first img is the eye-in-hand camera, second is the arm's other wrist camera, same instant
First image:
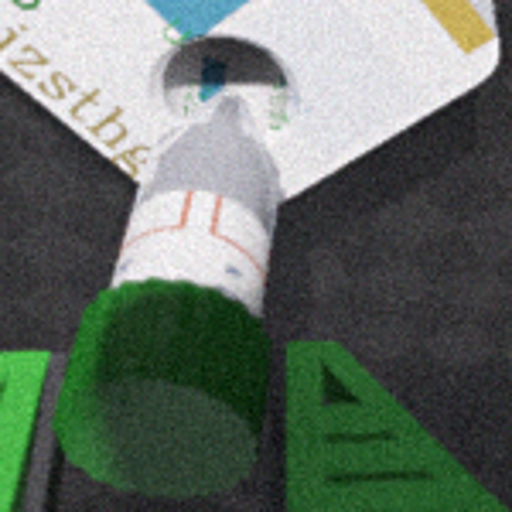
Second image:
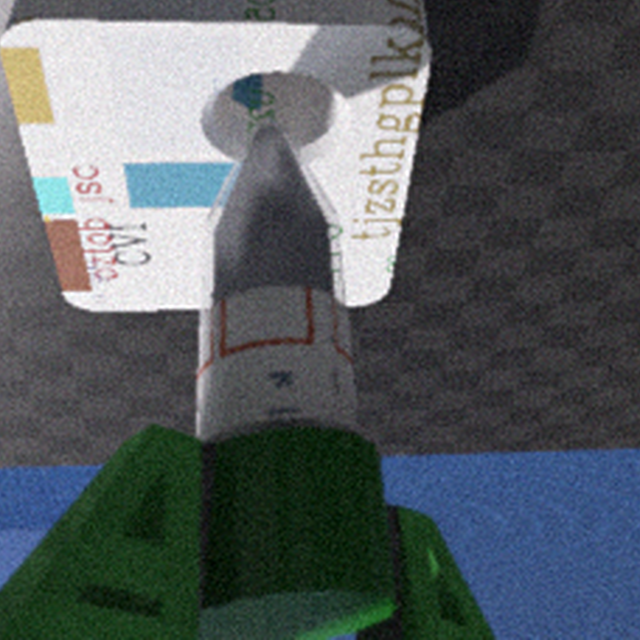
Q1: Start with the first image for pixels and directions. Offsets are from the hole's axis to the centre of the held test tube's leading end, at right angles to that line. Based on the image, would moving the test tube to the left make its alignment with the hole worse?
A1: No
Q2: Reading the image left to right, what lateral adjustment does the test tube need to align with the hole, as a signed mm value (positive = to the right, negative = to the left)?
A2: -0.7 mm
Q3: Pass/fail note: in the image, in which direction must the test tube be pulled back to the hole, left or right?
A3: Left
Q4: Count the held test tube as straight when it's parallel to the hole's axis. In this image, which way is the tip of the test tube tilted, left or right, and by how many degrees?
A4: Right, 3 degrees
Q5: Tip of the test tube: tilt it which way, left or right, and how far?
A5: 3° to the left
